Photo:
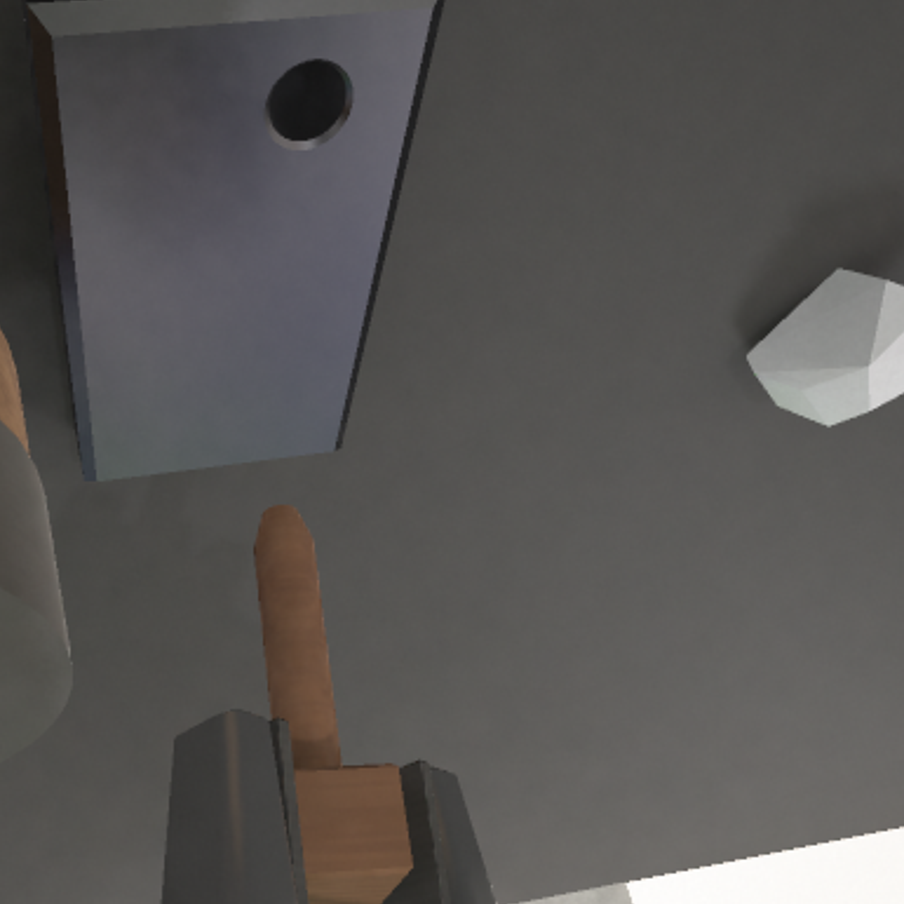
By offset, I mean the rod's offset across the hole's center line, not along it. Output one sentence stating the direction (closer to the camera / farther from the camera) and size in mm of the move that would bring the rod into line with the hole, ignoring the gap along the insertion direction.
Move it 24 mm closer to the camera.
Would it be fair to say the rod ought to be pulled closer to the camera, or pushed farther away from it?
pulled
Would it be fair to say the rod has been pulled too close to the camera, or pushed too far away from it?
pushed
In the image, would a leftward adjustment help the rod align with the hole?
No
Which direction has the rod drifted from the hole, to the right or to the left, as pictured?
It has drifted to the left.
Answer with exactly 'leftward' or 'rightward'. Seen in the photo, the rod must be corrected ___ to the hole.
rightward
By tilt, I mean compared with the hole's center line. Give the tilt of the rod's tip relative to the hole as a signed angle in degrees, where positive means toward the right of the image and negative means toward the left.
+6.9°
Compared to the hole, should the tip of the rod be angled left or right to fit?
Left.
